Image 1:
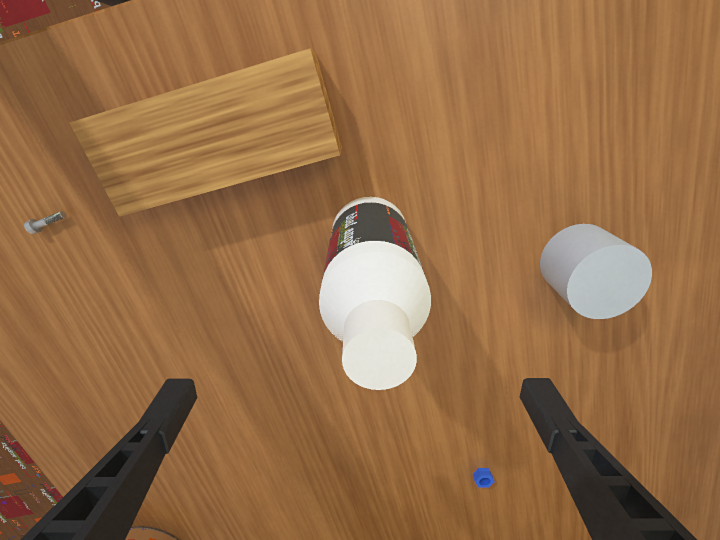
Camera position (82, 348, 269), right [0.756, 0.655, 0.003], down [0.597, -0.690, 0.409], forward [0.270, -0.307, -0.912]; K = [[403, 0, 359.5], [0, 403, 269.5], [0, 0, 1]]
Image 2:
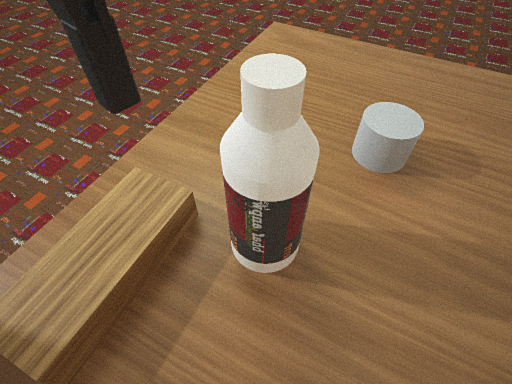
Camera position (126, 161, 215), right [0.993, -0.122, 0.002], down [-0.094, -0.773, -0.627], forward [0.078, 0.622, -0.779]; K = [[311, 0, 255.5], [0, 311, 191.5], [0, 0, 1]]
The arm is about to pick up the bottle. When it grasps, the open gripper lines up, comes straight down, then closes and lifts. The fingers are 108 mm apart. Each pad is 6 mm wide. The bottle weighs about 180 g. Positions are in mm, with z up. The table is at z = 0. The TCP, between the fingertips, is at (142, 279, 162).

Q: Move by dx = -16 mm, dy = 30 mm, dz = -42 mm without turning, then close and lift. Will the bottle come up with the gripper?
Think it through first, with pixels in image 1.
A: Open fingertips: (241, 250) and (515, 250)
Their height above the table: 120 mm
Way in: clear.
Between the pads: nothing. They close 18 mm to the side of it.
Answer: No
